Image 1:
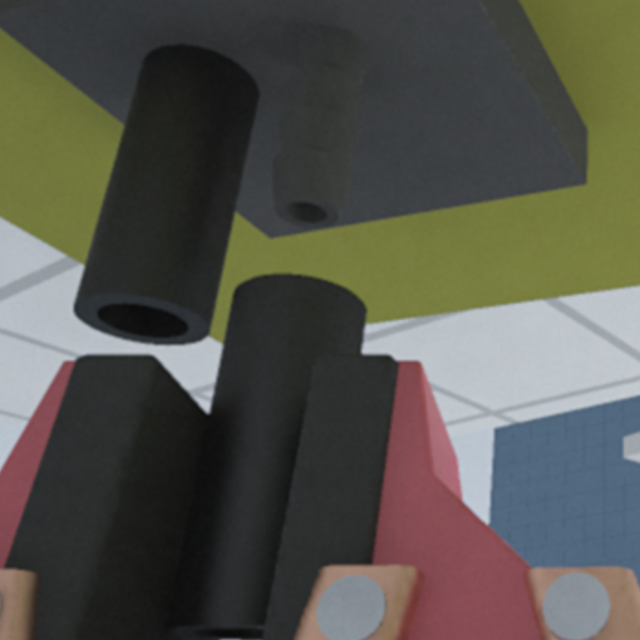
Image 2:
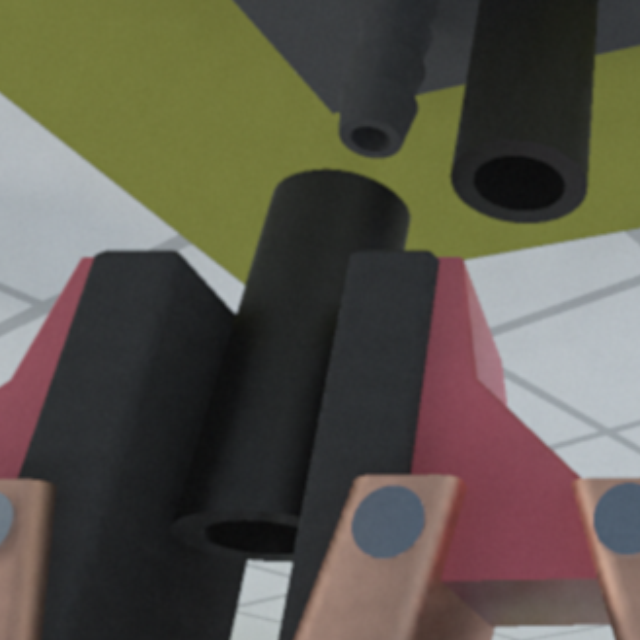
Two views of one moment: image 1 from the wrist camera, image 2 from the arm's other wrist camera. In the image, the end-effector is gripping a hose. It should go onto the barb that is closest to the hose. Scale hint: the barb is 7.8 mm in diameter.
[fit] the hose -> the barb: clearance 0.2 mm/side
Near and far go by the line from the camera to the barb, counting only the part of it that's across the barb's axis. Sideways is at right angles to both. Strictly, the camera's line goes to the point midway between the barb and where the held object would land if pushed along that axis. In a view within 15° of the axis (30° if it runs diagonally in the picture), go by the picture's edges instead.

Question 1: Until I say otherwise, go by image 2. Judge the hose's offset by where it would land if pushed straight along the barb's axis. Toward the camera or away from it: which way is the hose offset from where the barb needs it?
Toward
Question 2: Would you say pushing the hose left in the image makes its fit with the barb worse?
Yes
